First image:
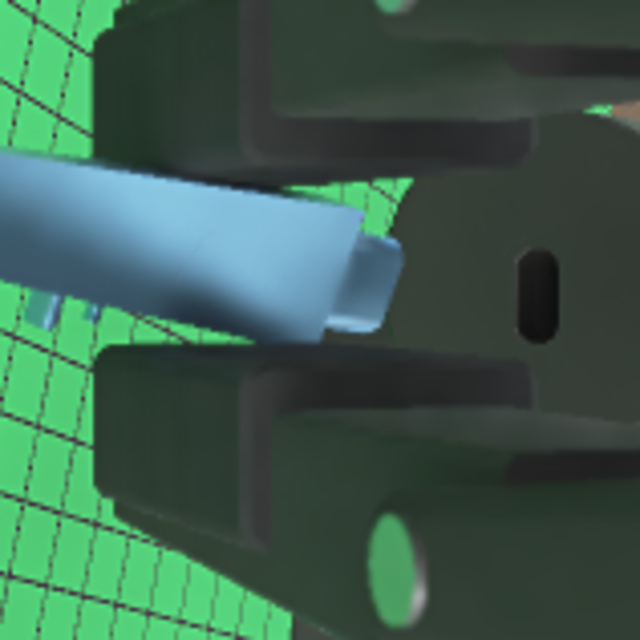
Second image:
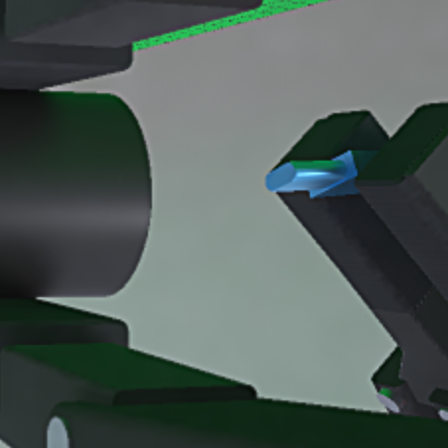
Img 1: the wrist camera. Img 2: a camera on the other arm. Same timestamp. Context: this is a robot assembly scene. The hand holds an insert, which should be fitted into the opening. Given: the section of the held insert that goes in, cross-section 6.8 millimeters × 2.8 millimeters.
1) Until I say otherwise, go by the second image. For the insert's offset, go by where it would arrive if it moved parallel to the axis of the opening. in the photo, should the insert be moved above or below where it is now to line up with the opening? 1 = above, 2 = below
2
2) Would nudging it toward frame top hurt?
Yes
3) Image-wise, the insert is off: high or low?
High
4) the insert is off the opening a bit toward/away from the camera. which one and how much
away, 1 mm
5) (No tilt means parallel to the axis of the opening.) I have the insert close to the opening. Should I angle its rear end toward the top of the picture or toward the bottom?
Bottom
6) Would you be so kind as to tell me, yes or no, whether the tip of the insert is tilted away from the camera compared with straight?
No
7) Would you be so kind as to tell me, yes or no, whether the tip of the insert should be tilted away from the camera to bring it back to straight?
Yes
